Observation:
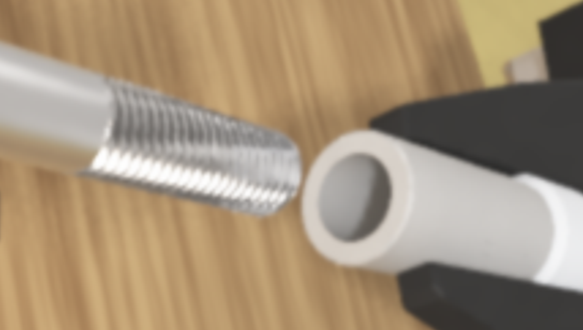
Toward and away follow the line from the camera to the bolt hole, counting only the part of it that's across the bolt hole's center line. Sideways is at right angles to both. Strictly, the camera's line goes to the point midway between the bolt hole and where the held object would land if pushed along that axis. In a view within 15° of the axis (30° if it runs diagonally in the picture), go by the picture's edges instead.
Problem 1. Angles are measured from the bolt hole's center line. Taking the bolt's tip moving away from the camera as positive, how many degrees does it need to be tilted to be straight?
-4°
